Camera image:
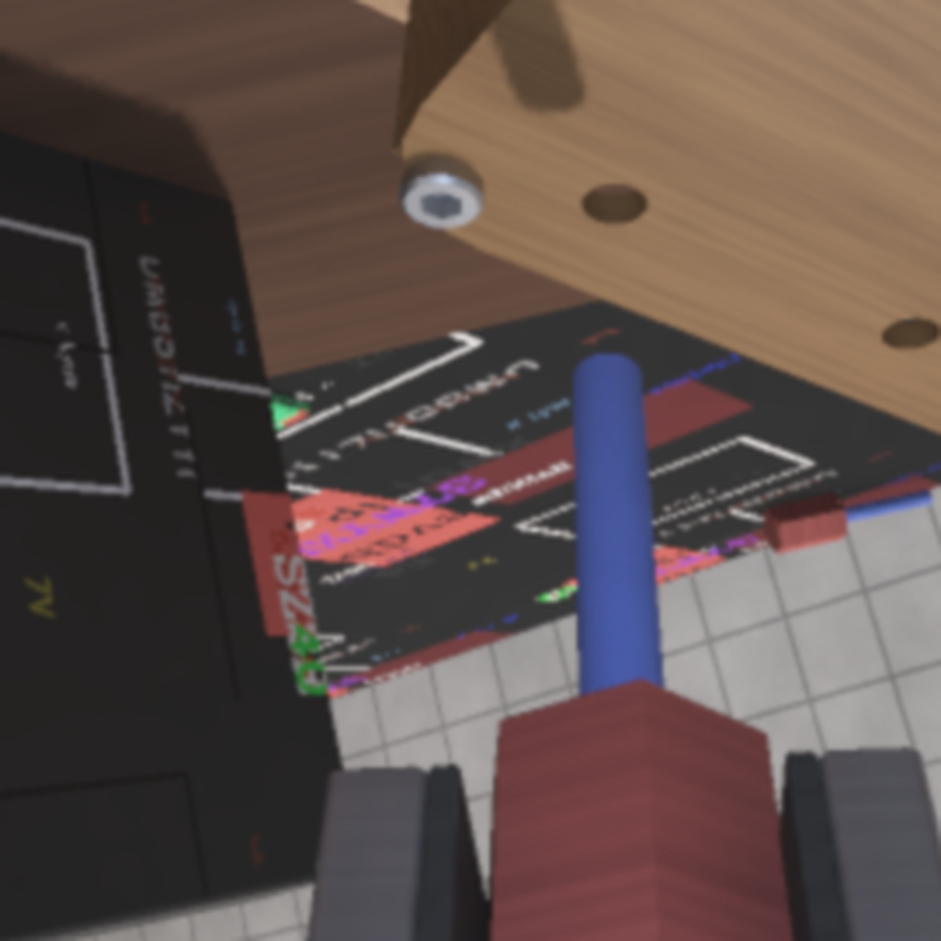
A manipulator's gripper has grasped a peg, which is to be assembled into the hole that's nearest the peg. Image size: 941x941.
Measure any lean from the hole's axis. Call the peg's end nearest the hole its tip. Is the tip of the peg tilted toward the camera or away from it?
away
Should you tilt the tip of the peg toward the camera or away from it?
toward
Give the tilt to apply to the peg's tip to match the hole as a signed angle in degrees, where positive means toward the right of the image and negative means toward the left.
+2.5°
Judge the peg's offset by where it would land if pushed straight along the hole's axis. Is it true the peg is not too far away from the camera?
Yes
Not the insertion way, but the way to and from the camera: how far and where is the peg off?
2.6 mm too close to the camera
